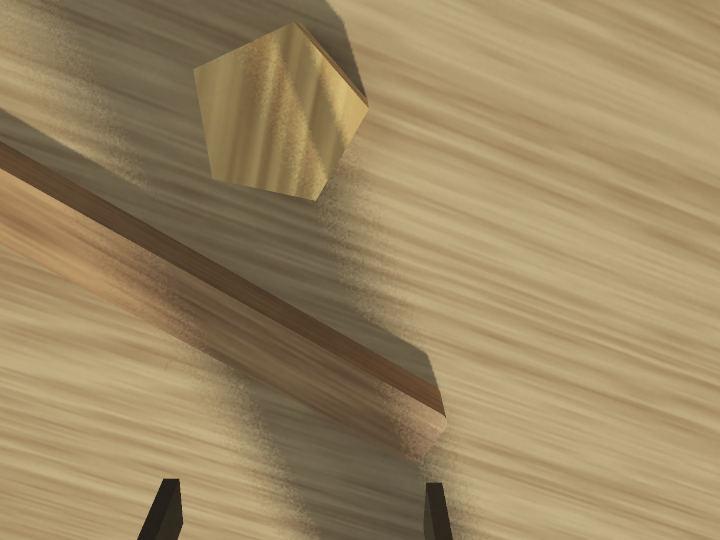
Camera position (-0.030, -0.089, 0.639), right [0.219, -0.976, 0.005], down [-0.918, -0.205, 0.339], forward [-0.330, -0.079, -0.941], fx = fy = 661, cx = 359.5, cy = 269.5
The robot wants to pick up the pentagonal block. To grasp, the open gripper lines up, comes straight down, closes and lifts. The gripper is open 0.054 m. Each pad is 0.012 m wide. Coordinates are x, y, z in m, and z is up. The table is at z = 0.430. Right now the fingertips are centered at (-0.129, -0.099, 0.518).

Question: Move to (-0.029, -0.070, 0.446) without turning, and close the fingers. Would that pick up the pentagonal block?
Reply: No.

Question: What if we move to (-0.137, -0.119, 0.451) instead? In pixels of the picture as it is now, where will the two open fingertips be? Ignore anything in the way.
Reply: (291, 391) and (457, 394)

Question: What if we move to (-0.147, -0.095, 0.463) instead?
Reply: (204, 424) and (379, 426)
